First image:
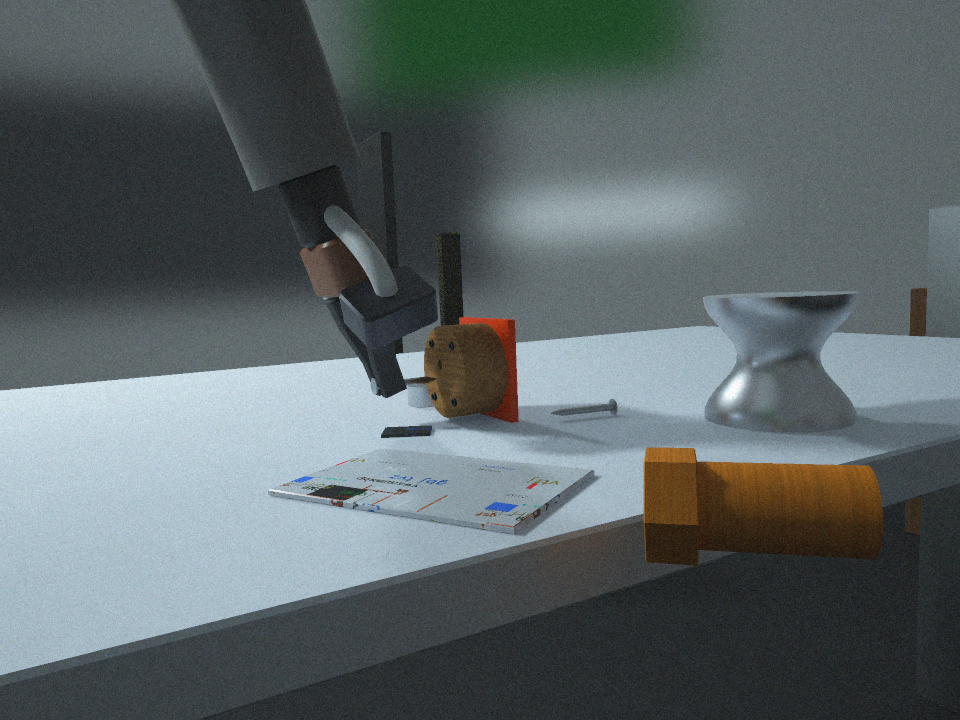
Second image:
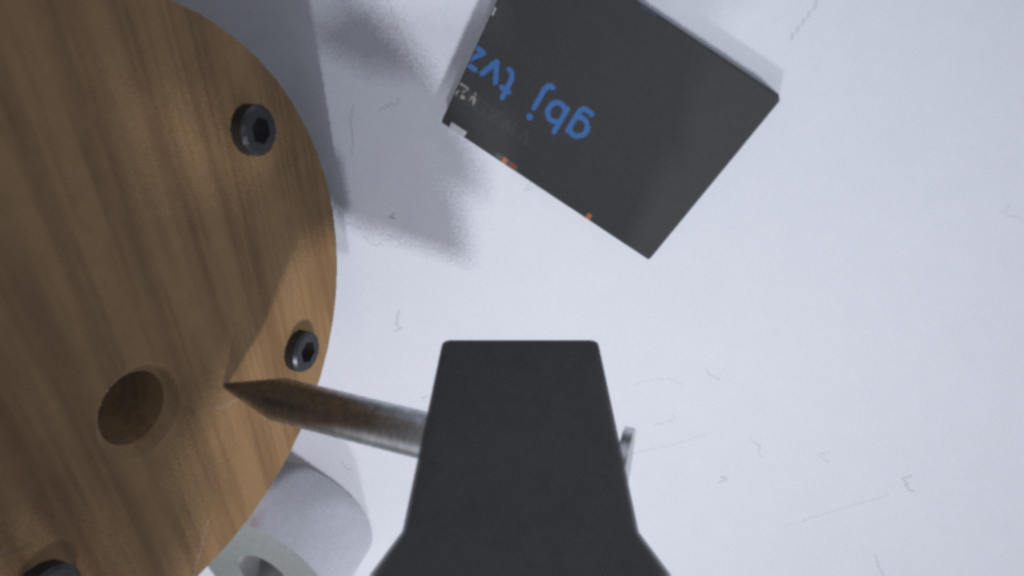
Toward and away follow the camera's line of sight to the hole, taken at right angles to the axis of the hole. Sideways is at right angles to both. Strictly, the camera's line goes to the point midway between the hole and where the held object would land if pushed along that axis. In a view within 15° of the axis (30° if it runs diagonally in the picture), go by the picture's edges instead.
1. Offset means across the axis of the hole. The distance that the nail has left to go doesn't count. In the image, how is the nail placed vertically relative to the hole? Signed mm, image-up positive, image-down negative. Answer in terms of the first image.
-9.7 mm

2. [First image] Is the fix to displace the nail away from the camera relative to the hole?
No

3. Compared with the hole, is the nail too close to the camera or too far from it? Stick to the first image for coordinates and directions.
Too far
